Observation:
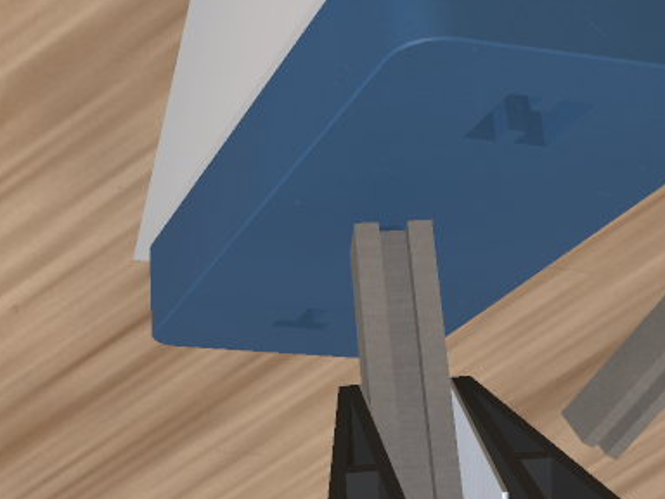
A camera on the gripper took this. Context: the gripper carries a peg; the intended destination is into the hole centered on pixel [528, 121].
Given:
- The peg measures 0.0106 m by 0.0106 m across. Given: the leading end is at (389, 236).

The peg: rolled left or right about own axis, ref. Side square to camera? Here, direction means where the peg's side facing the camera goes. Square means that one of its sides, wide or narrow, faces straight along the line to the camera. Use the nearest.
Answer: Right
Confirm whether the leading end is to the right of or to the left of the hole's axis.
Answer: Left
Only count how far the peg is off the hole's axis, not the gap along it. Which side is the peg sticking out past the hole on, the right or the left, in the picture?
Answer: left
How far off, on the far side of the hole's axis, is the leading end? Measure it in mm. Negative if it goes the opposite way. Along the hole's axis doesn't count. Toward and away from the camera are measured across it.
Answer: 19.9
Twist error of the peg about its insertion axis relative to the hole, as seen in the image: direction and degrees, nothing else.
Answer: counterclockwise 20°
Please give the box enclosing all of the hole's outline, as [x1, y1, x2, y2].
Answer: [465, 94, 593, 145]
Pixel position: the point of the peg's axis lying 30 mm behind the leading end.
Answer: (410, 443)
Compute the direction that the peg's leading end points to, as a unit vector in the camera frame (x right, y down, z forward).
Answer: [-0.03, -0.92, 0.40]
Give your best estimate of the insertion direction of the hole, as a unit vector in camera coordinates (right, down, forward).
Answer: [-0.03, -0.92, 0.40]
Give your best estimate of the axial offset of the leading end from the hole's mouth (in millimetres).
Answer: 5.3 mm
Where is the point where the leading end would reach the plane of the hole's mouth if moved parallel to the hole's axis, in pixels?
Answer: (386, 202)
